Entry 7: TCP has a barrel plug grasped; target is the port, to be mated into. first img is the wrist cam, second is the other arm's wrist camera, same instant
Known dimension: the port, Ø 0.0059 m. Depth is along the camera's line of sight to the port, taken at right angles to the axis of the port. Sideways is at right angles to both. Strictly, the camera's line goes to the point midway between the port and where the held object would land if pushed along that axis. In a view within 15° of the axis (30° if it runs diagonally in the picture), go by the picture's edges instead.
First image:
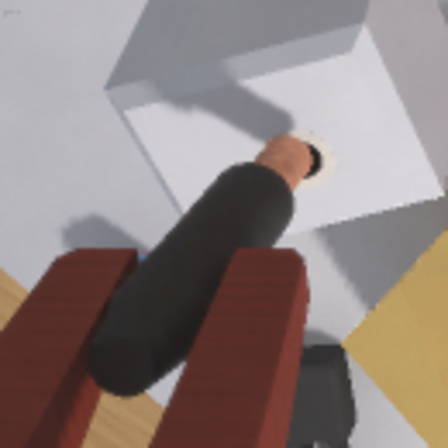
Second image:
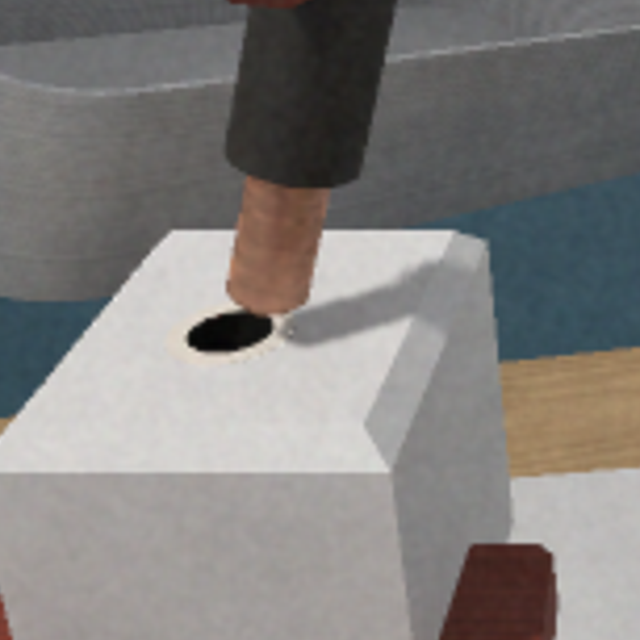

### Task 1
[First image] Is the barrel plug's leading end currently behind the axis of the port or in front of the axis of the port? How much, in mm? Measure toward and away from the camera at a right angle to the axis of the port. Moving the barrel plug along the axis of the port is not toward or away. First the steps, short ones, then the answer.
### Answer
The first image: tip at (290, 154), port at (296, 160)
The second image: tip at (265, 302), port at (230, 332)
Let g be the gap along the axis, d the offset away from the first image's camera, and s the offset to the right in the first image
s ≈ -0.9 mm
In the first image it looks -0.4 mm out along the axis: 0.66 g + 0.75 d = -0.4
In the second image it looks 1.6 mm out along the axis: 0.87 g + 0.41 d - 0.26 s = 1.6
Solving: g = 3.1 mm, d = -3.3 mm
So: In front, 3.3 mm
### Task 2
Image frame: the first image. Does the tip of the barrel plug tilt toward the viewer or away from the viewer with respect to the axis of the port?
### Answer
Away
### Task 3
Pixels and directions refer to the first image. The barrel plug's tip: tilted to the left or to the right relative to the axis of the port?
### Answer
Right
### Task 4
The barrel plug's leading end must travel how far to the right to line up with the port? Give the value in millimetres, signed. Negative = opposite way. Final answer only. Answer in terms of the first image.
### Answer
0.9
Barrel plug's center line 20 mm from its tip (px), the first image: (217, 245)
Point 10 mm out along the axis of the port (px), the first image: (280, 220)
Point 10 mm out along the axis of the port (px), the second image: (209, 205)
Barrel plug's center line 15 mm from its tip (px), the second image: (304, 104)
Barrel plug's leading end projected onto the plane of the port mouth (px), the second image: (271, 340)
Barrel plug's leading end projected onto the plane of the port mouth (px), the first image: (295, 136)
